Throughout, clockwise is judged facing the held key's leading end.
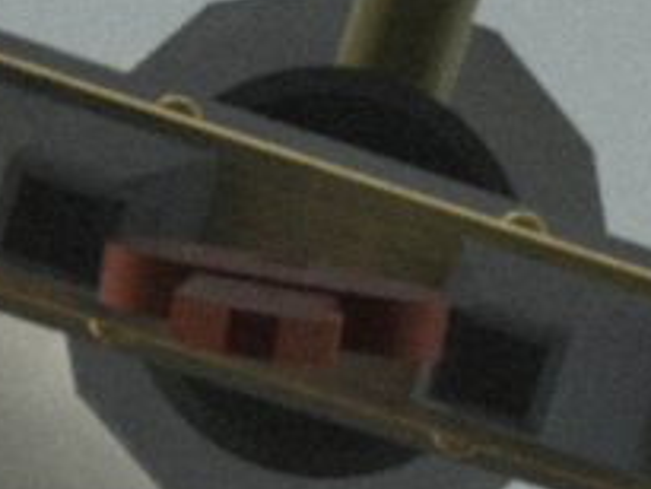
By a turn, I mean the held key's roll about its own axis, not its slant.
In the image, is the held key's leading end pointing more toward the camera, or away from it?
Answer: Toward

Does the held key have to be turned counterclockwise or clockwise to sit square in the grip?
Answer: Clockwise
